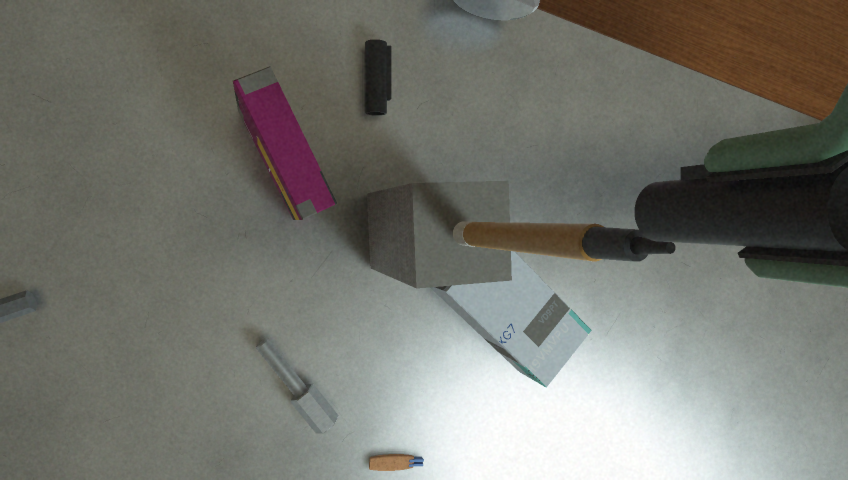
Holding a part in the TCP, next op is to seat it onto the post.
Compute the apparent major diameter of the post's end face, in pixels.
12
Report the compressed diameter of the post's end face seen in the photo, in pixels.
10
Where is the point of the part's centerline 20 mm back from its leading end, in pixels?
(742, 210)
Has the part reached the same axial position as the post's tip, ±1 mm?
yes
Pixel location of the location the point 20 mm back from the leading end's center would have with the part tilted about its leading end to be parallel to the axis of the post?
(742, 210)
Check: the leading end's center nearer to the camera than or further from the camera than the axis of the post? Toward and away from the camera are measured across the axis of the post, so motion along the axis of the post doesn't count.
nearer
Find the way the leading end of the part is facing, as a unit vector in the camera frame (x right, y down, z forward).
[-0.29, -0.04, 0.95]
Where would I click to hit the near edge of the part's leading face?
(633, 210)
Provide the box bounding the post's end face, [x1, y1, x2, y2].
[665, 242, 675, 253]
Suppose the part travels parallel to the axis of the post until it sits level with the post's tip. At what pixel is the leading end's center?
(656, 211)
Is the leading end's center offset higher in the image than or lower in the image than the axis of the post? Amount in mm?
7 mm higher
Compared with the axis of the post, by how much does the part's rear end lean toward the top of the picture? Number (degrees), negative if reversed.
0
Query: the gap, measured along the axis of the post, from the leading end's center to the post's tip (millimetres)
1
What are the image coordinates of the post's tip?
(670, 247)
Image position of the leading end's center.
(658, 211)
